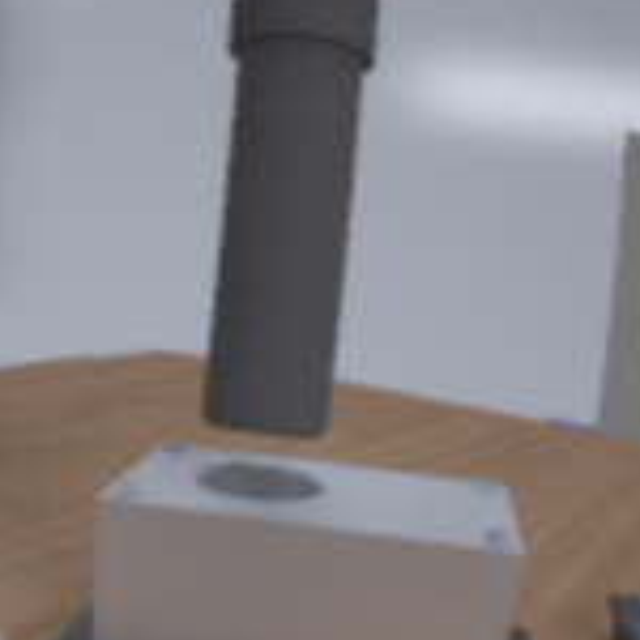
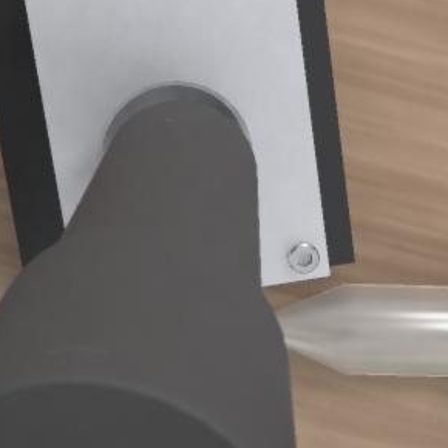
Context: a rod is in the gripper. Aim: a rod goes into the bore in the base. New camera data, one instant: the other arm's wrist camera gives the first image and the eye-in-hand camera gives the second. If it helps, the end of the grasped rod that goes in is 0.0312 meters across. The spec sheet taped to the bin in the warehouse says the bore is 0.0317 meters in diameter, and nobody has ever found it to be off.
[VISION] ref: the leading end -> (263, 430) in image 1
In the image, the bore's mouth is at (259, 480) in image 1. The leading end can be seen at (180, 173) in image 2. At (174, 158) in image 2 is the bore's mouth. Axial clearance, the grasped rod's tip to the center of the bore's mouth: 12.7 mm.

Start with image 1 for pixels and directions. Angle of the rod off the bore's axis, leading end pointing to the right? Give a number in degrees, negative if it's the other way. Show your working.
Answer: Leading end at (263, 430)
50 mm back along its center line: (285, 228)
If it were straight, that would be at (275, 224)
The difference has a component of 9.7 px to the right
At about 4.2 px/mm, that's 9.7 / 4.2 = 2.3 mm
Its tail end leans asin(2.3 / 50) = 3° that way, so its leading end points to the left
=> -3
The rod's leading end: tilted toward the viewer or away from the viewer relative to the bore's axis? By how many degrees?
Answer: toward, 9 deg
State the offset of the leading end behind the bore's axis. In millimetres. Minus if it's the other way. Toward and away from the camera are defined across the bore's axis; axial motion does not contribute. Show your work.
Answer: Image 1: leading end at (263, 430), bore at (259, 480)
Image 2: leading end at (180, 173), bore at (174, 158)
Let g be the gap along the axis, d the offset away from image 1's camera, and s the offset to the right in image 1
s ≈ 0.0 mm
In image 1 it looks 12.2 mm out along the axis: 0.96 g + 0.26 d = 12.2
In image 2 it looks 0.0 mm across the axis (right is positive): -1.0 d + 0.06 s = 0.0
Solving: g = 12.7 mm, d = 0.0 mm
=> 0.0
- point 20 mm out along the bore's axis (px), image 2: (184, 182)
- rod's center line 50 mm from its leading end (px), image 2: (162, 252)
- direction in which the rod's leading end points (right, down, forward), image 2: [0.16, -0.21, 0.97]
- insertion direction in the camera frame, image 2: [0.00, -0.21, 0.98]
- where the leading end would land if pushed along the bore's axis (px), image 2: (174, 158)
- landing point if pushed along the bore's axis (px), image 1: (259, 480)
